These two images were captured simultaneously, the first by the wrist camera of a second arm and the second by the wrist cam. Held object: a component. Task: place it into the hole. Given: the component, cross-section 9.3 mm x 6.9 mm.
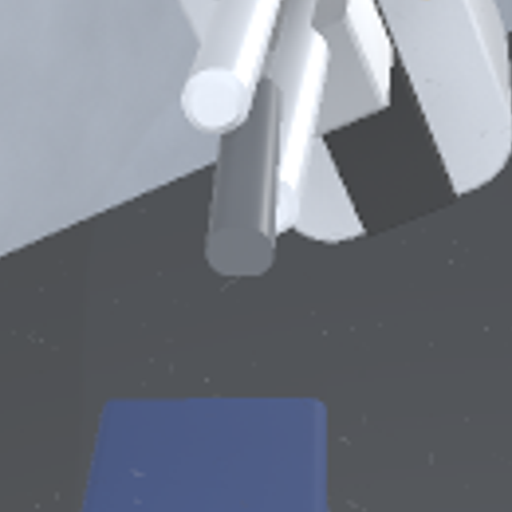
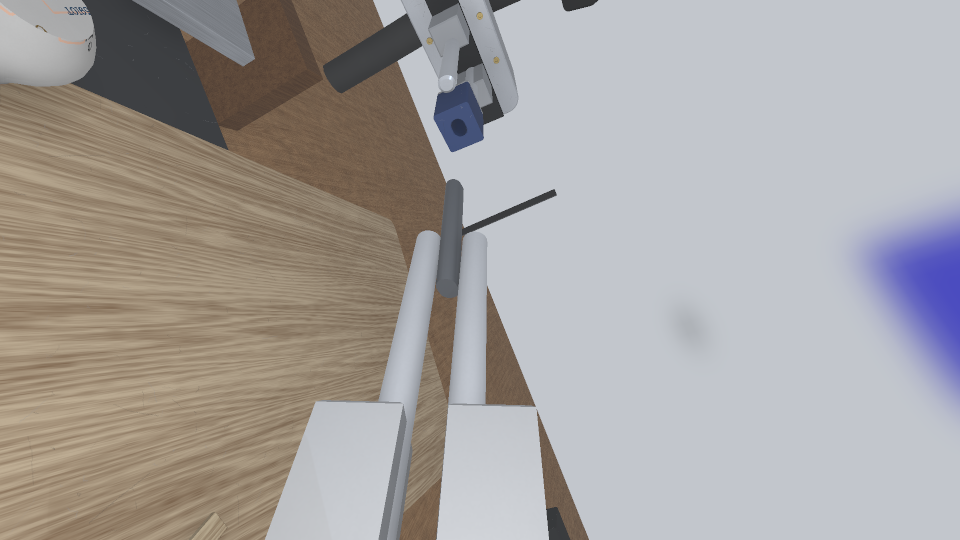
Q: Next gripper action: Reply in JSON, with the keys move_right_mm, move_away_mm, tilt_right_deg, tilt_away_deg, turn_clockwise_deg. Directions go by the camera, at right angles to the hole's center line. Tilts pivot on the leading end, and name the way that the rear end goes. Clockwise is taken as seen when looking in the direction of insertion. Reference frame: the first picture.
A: {"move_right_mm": 0.0, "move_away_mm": 0.0, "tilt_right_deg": 0, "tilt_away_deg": 0, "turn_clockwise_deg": 0}
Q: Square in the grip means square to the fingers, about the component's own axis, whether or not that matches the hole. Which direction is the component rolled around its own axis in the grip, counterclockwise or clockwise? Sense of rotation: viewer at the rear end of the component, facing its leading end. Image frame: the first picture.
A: Counterclockwise
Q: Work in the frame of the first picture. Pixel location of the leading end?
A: (240, 252)
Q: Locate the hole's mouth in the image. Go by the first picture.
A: (219, 485)
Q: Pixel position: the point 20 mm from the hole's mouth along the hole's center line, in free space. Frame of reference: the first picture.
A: (227, 395)
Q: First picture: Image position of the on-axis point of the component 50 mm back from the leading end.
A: (251, 121)
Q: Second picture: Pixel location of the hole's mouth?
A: (459, 128)
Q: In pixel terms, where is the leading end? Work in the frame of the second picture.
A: (454, 188)
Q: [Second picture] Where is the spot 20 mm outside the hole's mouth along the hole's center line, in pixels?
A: (457, 145)
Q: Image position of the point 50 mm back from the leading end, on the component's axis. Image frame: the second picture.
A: (449, 265)
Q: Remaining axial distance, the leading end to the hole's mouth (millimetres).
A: 60.0 mm
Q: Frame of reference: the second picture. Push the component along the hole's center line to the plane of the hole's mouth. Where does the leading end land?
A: (459, 128)
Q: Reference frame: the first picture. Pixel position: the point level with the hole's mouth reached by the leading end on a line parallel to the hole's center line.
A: (219, 485)
